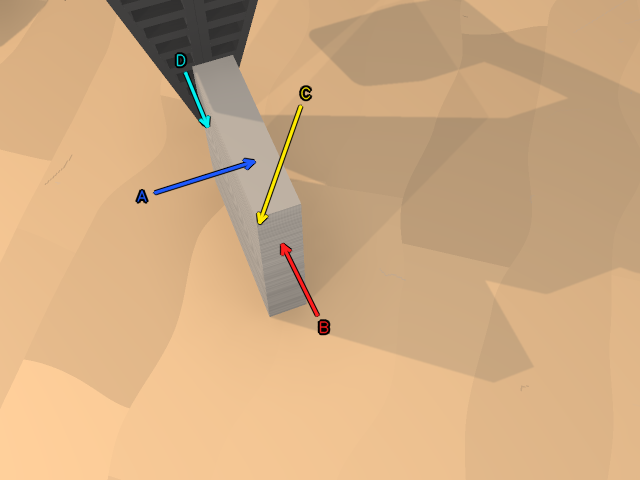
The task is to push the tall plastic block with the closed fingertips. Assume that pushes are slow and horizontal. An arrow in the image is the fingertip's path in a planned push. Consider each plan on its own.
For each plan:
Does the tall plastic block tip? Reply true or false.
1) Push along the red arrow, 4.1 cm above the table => false
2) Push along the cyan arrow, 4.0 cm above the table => false
